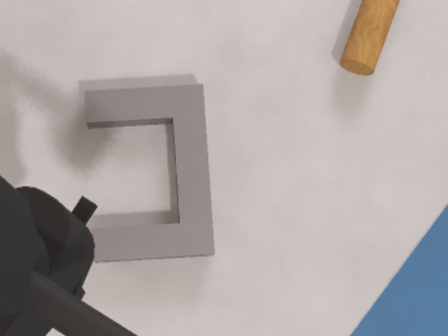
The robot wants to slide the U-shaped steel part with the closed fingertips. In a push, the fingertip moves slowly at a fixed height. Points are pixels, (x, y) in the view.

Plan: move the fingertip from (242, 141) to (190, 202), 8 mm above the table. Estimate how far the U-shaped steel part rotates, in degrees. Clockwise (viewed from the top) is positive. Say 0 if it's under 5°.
20
